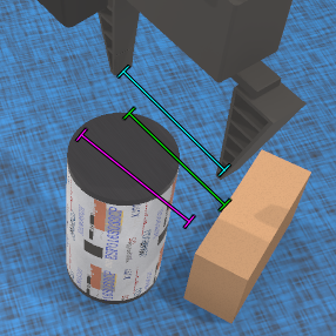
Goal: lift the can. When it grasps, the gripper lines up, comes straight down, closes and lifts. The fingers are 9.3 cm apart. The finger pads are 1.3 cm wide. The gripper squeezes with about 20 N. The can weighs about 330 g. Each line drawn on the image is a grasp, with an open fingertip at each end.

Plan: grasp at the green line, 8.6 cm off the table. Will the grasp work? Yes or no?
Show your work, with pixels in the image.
Open fingertips: (129, 113) and (224, 205)
Way in: clear.
Between the pads: nothing. They close 0.6 cm to the side of it.
Answer: No
